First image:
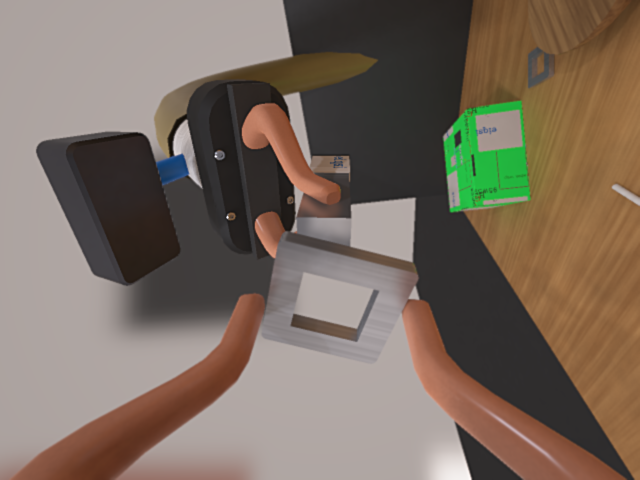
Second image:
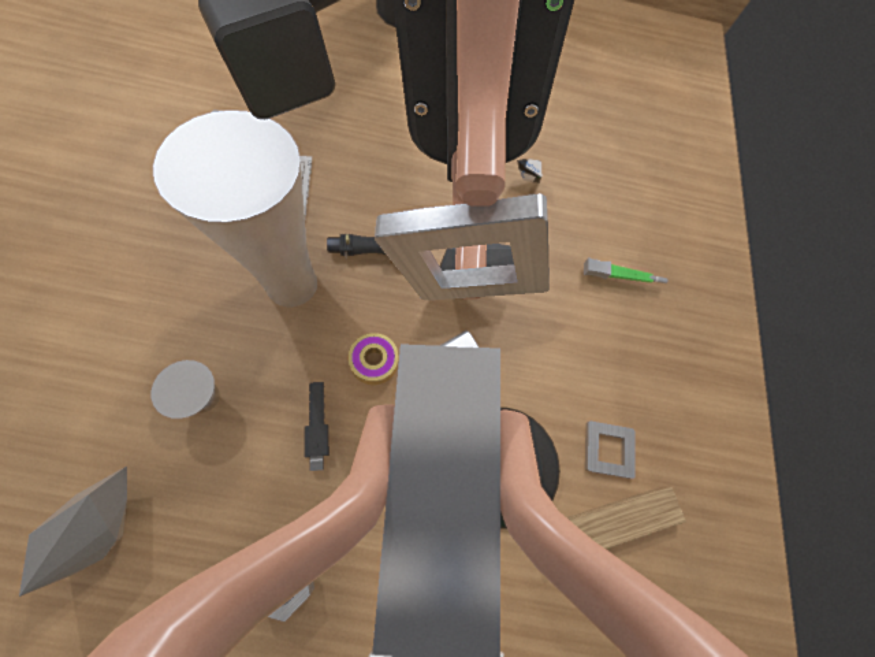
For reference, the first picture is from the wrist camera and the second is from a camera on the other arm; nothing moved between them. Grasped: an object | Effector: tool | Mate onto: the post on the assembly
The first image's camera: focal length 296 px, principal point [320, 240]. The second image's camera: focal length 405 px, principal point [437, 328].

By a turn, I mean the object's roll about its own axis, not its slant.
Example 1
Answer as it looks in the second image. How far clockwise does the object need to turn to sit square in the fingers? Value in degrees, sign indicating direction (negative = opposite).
13.5
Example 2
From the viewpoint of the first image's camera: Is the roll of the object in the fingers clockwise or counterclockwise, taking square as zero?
Clockwise
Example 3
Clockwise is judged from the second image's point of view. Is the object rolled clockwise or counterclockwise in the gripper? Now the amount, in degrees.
13.5° counterclockwise
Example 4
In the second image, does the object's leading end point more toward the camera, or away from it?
Toward
